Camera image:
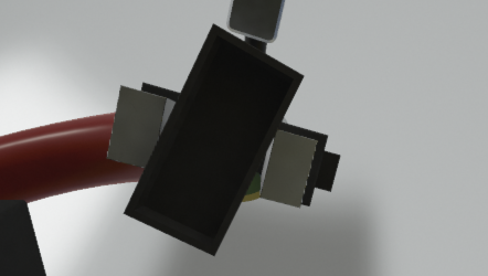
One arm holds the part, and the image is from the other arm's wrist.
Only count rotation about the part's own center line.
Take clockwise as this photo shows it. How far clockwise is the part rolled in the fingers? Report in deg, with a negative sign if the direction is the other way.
13
